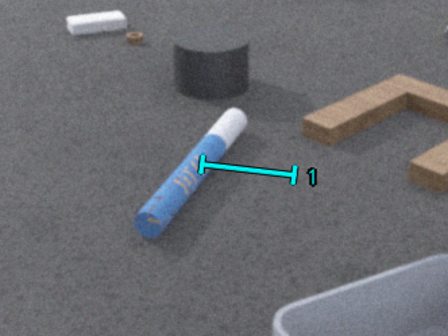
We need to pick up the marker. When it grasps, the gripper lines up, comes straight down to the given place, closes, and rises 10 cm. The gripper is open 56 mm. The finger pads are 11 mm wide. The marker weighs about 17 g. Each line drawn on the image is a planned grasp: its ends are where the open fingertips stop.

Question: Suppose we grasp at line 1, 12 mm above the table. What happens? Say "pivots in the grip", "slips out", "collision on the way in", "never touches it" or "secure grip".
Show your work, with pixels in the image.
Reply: Open fingertips: (202, 164) and (294, 175)
Way in: a finger hits the marker at (197, 153).
Answer: collision on the way in
